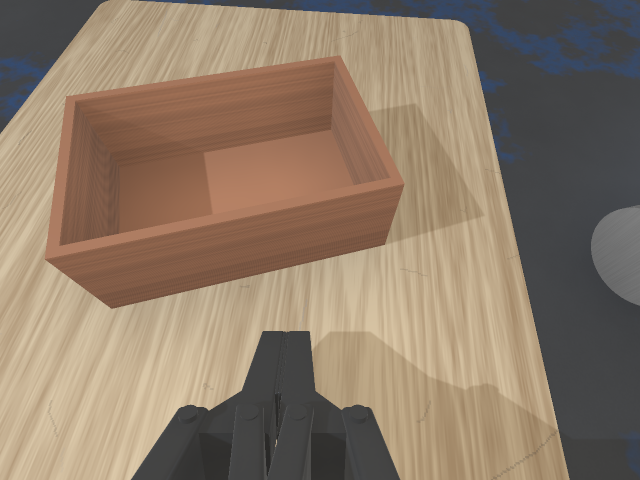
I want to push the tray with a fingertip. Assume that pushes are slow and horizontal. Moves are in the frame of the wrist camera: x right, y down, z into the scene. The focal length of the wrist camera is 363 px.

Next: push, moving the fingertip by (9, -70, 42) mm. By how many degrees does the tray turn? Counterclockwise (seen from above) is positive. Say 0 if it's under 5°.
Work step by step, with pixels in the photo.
The push goes from (286, 351) to (313, 176).
In the photo, it goes mostly up.
The center of mass is at (235, 182).
The push's line passes right of the center of mass.
Pushing up, right of the center of mass, turns it counterclockwise.
Answer: 29
